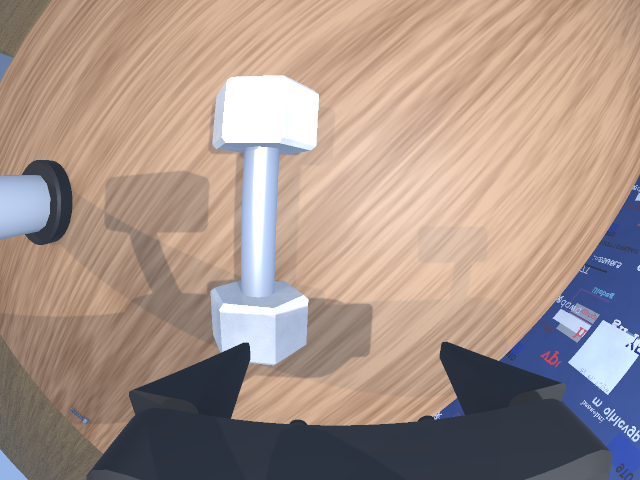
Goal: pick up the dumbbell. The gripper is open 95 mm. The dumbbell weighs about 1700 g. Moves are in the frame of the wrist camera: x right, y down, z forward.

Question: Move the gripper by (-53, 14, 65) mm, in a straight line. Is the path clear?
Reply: Yes.

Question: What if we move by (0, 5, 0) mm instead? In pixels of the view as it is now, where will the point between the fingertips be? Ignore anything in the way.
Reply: (346, 362)

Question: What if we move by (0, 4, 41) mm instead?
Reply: (341, 336)

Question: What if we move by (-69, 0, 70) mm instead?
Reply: (241, 316)

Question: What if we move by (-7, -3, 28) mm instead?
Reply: (330, 331)
